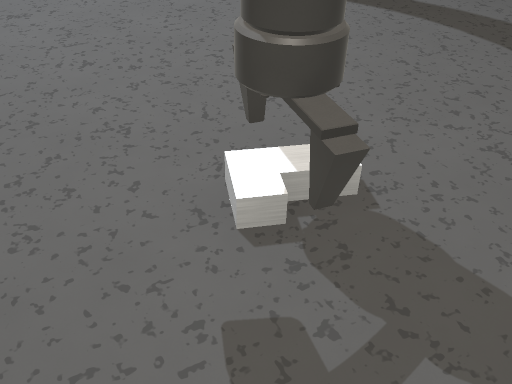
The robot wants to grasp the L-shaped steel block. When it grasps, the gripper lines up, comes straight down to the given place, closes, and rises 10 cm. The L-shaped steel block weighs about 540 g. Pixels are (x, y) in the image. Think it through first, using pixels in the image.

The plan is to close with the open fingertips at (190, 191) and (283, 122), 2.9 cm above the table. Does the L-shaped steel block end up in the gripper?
Way in: clear.
Between the pads: nothing. They close 0.7 cm short of it.
Answer: No
